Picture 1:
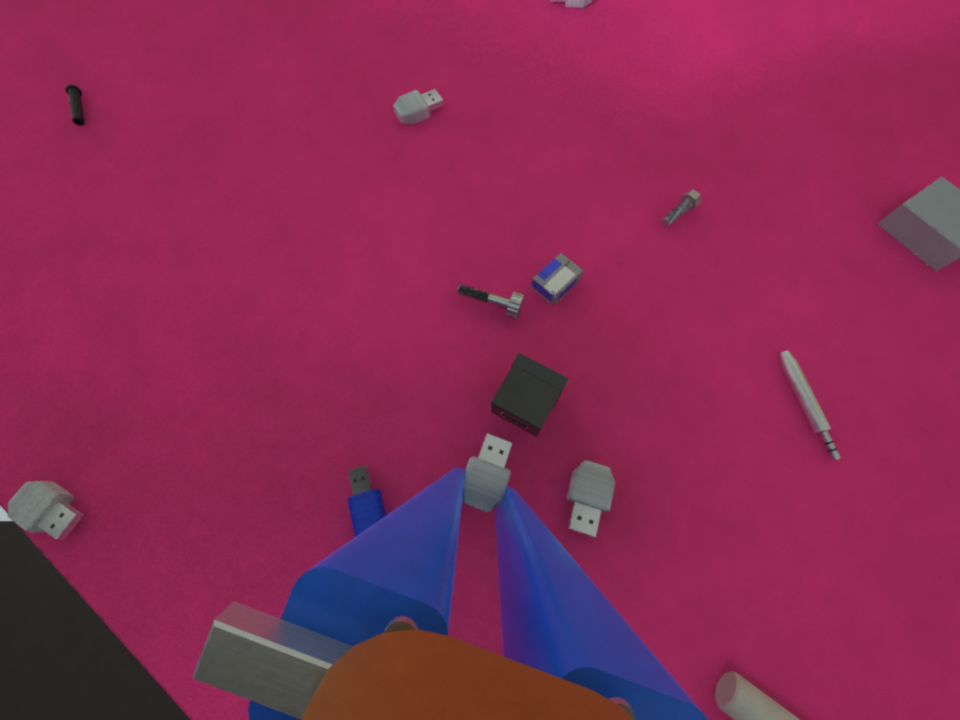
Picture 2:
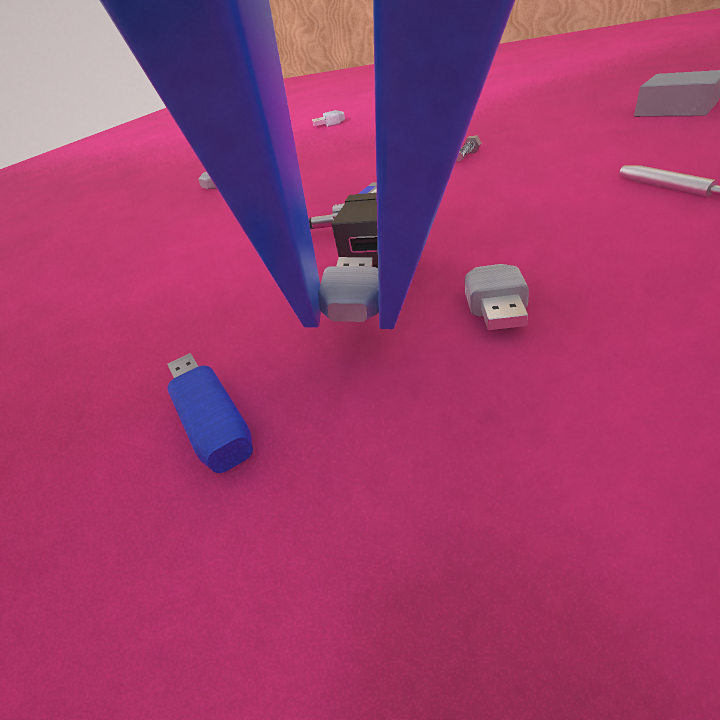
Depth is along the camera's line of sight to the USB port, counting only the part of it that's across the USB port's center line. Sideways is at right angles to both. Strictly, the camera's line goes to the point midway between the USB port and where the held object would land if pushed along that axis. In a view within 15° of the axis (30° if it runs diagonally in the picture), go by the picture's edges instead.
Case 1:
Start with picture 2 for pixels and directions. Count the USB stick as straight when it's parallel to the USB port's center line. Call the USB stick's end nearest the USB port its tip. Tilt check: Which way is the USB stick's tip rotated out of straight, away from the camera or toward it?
The tip is rotated 6° away from the camera.
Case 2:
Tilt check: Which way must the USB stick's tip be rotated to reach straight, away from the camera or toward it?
The tip must be rotated 6° toward the camera.
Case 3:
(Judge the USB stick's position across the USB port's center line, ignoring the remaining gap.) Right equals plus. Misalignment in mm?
-0.7 mm
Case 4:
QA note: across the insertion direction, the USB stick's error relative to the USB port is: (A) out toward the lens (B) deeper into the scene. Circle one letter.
B
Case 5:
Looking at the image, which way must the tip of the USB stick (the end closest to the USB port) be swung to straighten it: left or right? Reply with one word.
right
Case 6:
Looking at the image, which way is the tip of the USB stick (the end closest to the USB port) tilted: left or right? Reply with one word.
left
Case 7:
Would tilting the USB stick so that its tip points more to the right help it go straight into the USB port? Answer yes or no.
yes
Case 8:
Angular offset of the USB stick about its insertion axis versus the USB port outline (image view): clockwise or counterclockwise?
clockwise
